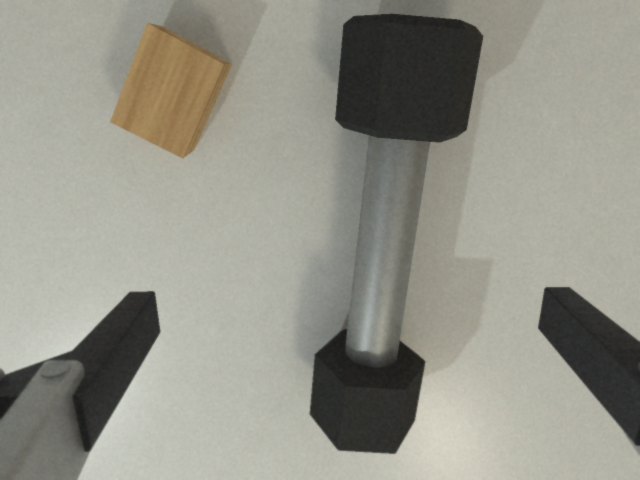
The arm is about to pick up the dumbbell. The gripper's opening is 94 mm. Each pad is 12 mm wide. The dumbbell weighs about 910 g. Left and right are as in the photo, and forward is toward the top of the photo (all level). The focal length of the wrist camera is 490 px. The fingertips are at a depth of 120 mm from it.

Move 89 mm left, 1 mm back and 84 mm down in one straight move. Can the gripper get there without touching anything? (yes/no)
yes

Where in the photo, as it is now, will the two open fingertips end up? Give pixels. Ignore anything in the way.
(2, 214) and (234, 212)
